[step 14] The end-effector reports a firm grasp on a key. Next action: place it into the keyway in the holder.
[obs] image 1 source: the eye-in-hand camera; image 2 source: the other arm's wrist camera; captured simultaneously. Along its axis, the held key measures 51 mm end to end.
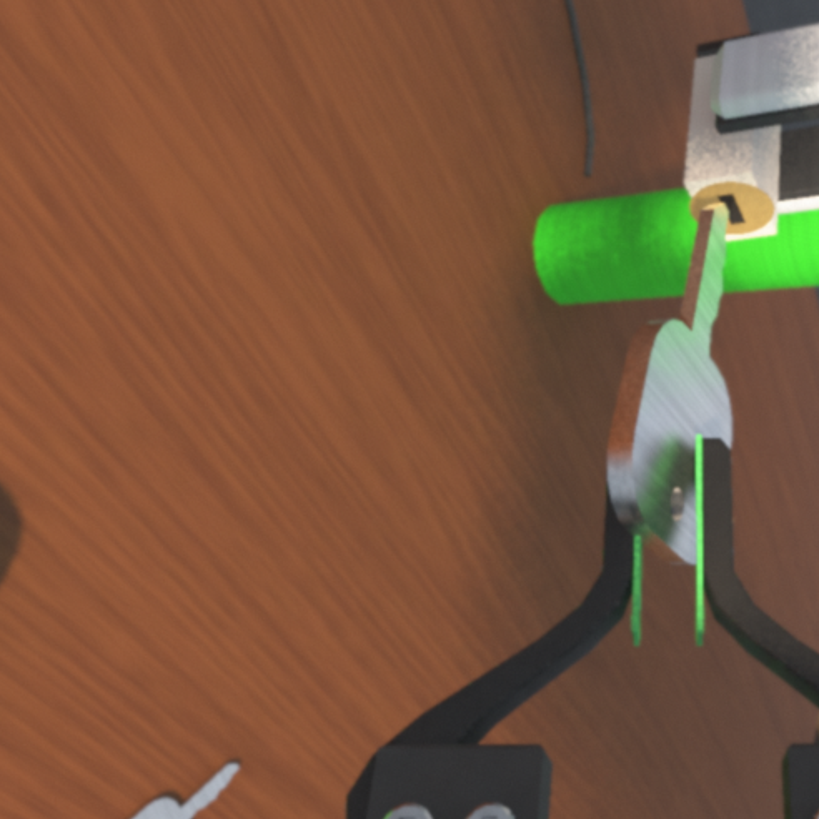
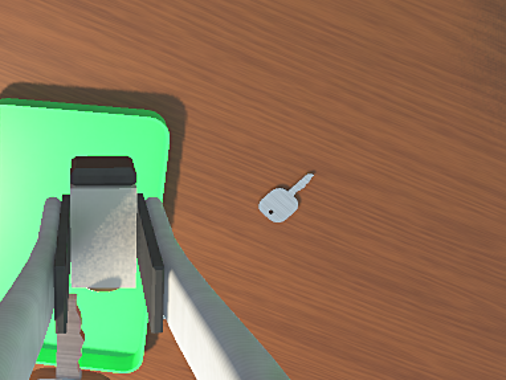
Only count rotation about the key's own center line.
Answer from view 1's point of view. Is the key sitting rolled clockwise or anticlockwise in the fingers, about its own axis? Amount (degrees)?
22° anticlockwise
